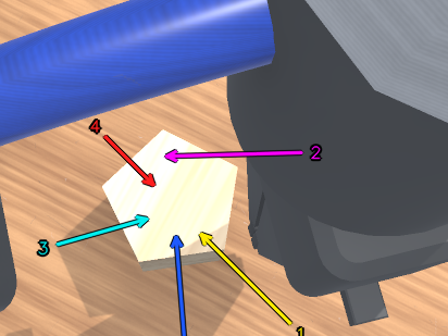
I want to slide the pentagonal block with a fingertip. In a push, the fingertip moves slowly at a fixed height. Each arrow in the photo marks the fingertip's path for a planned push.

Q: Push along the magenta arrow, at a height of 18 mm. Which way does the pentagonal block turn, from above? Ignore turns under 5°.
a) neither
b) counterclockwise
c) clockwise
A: b

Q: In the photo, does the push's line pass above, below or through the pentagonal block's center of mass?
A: Above it

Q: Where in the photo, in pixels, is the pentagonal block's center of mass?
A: [173, 206]

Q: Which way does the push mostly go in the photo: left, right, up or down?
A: left
